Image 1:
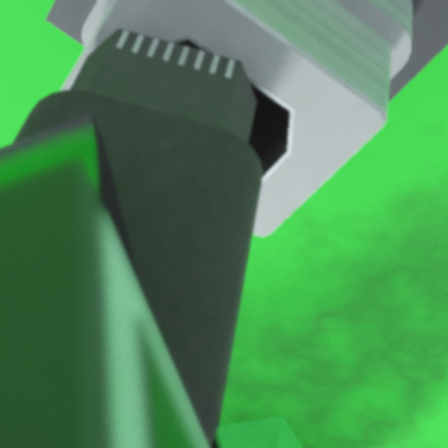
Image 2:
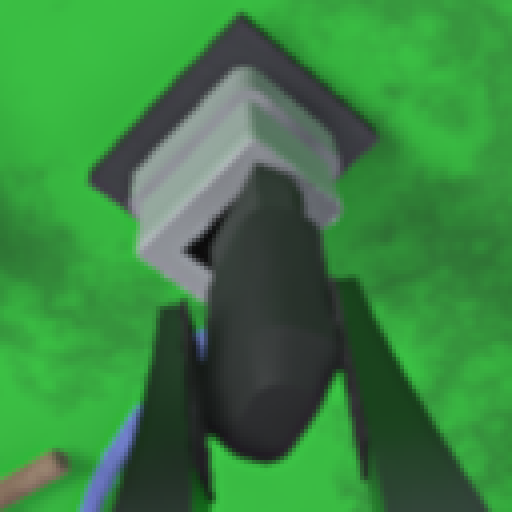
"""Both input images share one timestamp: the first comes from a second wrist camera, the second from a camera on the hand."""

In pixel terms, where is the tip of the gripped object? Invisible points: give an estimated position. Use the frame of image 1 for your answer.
x=169, y=85
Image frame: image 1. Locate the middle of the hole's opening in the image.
x=212, y=110
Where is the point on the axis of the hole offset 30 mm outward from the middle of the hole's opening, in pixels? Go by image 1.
x=142, y=297
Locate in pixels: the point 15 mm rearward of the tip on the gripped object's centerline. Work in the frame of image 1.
x=139, y=168
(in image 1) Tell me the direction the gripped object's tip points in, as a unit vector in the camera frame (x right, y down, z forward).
[0.25, -0.71, 0.66]
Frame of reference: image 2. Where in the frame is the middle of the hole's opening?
x=238, y=233
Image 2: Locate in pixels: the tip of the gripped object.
x=260, y=214
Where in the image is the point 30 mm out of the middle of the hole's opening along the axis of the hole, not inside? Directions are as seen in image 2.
x=248, y=346
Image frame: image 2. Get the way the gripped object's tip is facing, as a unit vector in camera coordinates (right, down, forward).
[0.00, -0.48, 0.88]
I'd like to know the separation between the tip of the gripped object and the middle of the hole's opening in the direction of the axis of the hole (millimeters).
1 mm
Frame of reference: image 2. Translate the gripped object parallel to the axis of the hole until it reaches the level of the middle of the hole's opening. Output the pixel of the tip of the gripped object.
x=259, y=212
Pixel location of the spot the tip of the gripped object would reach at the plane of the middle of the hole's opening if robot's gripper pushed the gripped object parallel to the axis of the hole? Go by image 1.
x=170, y=82
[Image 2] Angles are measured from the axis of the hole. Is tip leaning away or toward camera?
toward
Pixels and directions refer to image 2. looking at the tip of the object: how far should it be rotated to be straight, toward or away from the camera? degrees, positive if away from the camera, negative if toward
+2°
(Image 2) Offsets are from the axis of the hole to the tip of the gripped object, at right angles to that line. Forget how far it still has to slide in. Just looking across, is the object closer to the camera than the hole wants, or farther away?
closer
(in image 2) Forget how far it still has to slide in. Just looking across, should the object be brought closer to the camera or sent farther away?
farther away
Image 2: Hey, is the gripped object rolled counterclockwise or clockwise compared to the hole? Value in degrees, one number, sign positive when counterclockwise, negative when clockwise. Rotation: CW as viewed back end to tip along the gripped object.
20
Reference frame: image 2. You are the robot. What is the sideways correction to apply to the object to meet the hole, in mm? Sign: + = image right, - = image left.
-4 mm
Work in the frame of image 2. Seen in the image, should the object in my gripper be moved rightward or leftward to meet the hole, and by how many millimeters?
Leftward, 4 mm
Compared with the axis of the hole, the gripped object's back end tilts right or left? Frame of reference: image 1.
Right
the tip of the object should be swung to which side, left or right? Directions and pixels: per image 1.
right
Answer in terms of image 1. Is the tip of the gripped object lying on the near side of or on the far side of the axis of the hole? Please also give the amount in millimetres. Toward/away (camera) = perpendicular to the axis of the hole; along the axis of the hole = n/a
Near side, 1 mm
